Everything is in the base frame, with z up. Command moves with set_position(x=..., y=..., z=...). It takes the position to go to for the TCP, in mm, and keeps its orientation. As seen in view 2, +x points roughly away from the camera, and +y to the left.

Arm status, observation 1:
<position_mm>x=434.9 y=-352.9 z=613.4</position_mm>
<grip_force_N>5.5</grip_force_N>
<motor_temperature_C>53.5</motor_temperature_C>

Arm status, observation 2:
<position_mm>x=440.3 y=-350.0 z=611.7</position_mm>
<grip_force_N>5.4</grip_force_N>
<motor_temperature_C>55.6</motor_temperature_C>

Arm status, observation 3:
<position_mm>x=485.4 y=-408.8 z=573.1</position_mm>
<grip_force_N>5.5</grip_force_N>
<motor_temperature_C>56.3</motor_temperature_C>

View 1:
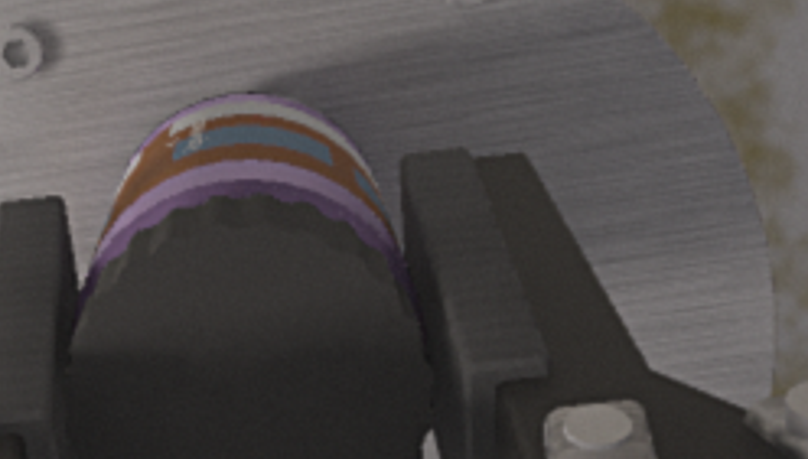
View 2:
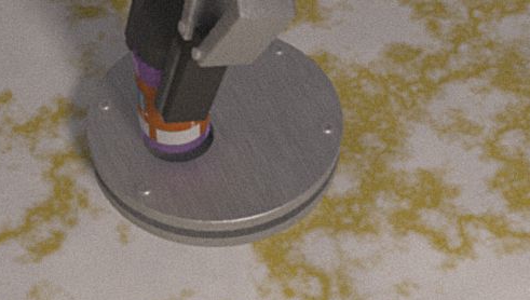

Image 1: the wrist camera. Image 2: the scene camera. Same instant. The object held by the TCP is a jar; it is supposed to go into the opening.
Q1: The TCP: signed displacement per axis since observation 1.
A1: x=50.5 y=-55.9 z=-40.3
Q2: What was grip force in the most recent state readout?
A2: 5.5 N
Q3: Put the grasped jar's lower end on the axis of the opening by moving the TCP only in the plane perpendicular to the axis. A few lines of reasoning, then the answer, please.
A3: Now at x=485.4 y=-408.8 z=573.1
Move by x=0.5 y=-1.3 z=0.0
x: 485.4 + 0.5 = 485.9
y: -408.8 - 1.3 = -410.1
z: 573.1 + 0.0 = 573.1
=> set_position(x=485.9, y=-410.1, z=573.1)
